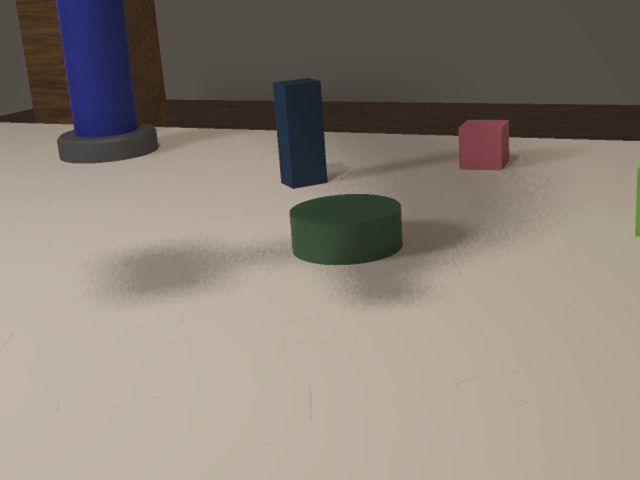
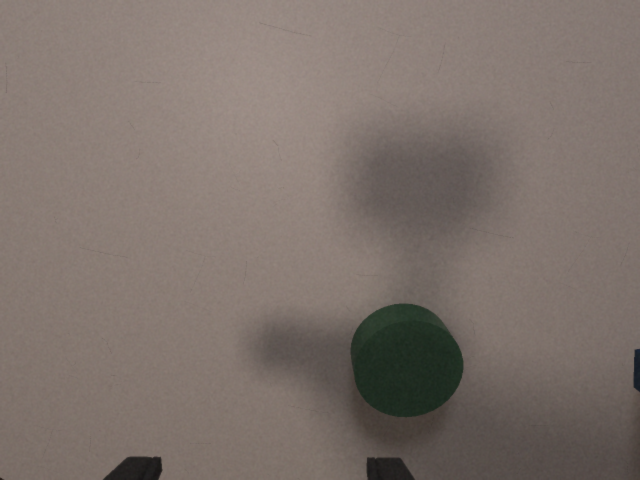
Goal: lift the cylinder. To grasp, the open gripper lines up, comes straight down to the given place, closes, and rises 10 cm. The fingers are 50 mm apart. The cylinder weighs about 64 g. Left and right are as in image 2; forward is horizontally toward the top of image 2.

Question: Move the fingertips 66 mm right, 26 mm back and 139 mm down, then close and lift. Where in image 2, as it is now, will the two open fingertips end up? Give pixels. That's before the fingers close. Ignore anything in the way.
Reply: [363, 312] and [448, 313]

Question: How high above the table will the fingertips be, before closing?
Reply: 10 mm

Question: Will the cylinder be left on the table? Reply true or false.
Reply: true

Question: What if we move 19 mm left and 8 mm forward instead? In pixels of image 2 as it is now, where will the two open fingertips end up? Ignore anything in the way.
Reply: [79, 436] and [289, 437]

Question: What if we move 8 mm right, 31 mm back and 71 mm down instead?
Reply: [244, 393] and [361, 394]

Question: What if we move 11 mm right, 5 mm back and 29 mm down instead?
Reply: [230, 404] and [388, 405]
